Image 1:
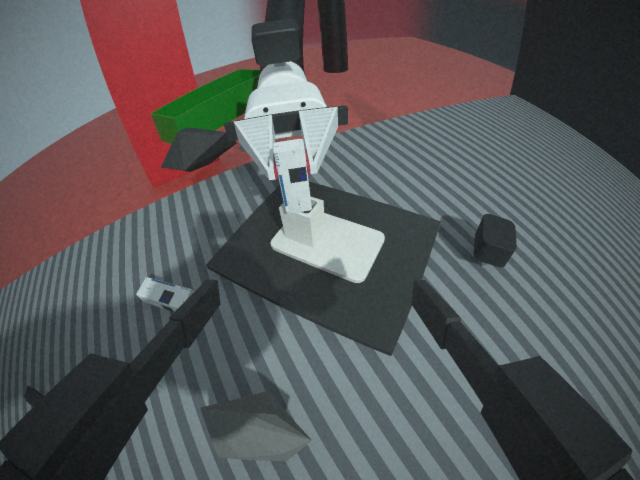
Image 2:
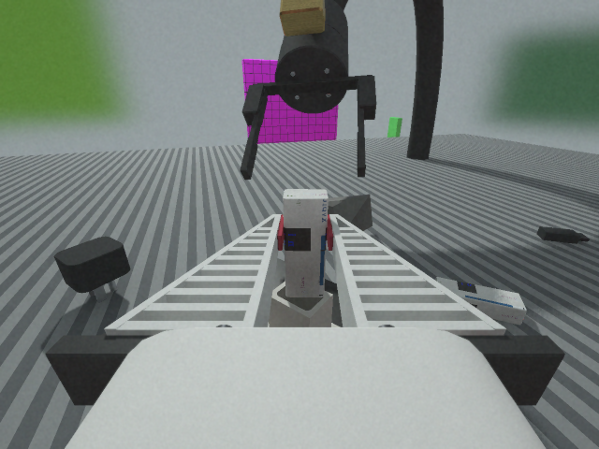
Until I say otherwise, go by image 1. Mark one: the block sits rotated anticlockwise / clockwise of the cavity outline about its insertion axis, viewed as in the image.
anticlockwise
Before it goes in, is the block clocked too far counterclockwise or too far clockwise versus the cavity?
counterclockwise
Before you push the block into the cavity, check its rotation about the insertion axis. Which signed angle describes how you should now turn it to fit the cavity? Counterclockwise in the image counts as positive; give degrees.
-36.6°
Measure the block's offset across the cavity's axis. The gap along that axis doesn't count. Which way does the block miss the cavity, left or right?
left
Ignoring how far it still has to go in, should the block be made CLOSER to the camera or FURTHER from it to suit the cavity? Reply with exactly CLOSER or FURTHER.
FURTHER
